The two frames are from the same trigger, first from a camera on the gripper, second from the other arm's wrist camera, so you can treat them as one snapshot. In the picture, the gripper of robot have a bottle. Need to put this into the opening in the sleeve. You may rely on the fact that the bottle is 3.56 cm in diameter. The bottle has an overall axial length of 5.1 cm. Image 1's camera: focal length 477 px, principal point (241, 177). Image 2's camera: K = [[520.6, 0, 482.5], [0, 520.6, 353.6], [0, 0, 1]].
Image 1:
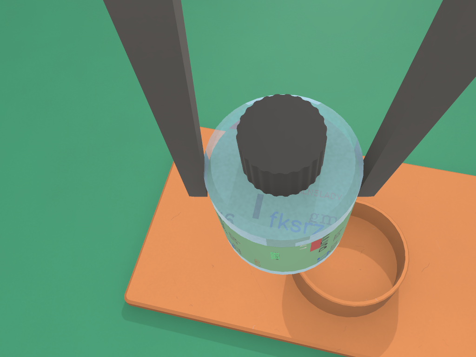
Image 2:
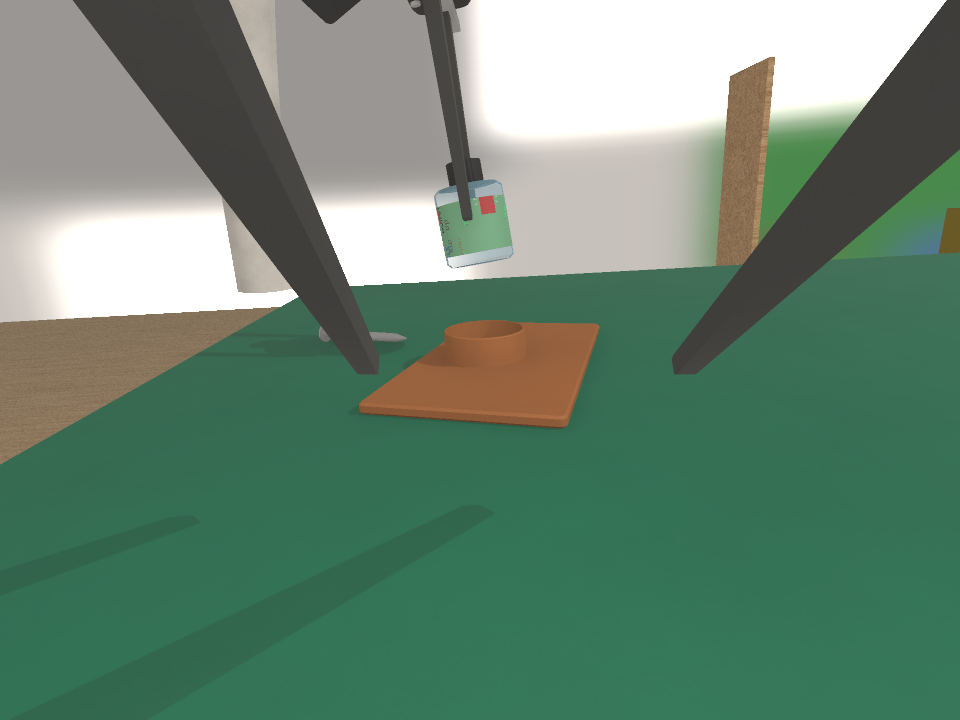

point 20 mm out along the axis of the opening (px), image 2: (482, 288)
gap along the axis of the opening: 29.5 mm
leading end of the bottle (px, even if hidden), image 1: (283, 215)
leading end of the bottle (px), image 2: (481, 263)
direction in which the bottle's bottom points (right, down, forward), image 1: [0.09, 0.39, 0.92]
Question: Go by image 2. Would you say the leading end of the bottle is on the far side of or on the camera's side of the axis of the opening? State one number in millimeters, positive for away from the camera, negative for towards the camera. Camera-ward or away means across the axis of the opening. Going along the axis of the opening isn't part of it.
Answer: +25.0
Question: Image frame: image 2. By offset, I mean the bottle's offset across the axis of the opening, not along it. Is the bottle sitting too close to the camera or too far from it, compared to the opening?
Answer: Too far
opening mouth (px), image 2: (484, 328)
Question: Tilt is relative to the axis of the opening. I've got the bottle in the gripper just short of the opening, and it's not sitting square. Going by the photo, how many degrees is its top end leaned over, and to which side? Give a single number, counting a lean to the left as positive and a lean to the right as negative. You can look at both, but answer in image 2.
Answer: 8°
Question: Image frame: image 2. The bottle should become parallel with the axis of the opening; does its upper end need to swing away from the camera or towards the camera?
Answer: towards
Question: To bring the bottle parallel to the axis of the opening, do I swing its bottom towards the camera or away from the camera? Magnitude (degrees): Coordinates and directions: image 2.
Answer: away, 5 degrees
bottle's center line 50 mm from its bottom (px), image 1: (281, 135)
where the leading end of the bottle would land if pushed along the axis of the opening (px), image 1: (278, 253)
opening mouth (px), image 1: (350, 248)
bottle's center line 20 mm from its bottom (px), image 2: (474, 224)
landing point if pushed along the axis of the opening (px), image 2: (483, 318)
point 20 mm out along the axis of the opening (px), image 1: (361, 223)
